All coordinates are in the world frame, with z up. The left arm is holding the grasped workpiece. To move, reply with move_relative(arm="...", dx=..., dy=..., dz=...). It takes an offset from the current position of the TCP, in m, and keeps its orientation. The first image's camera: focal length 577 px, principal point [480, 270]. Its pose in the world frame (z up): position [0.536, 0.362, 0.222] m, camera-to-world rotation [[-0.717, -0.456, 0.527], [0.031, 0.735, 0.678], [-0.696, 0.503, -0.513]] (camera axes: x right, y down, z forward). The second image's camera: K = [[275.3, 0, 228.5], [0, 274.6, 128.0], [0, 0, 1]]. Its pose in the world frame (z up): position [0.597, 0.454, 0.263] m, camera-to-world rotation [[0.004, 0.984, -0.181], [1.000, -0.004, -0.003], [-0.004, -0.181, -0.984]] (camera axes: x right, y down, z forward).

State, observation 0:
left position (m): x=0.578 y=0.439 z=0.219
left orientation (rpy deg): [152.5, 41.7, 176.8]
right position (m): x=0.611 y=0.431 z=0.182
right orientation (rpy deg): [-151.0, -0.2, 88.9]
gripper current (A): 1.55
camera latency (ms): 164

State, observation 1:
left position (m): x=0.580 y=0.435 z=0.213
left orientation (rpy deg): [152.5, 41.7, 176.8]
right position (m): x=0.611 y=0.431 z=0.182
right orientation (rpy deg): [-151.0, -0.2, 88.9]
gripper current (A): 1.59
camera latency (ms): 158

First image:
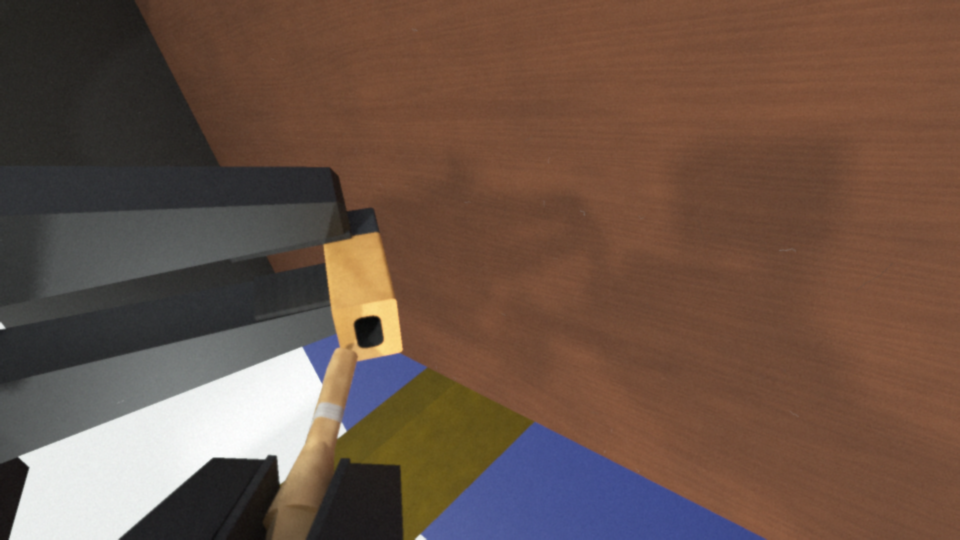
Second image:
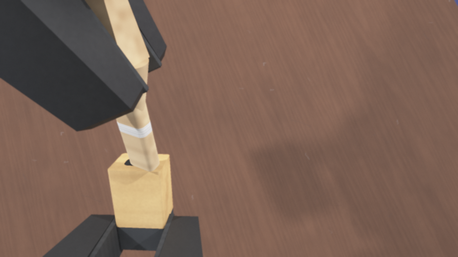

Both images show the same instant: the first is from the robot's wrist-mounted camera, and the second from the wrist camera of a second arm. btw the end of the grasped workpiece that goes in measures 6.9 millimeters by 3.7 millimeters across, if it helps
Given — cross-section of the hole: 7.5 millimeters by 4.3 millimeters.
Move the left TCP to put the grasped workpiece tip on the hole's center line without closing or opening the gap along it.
move_relative(arm="left", dx=-0.003, dy=-0.003, dz=-0.004)
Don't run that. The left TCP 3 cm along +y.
move_relative(arm="left", dx=0.000, dy=0.030, dz=0.000)
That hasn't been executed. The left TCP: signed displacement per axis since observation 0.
x=0.002 y=-0.004 z=-0.006
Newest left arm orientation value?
[152.5, 41.7, 176.8]
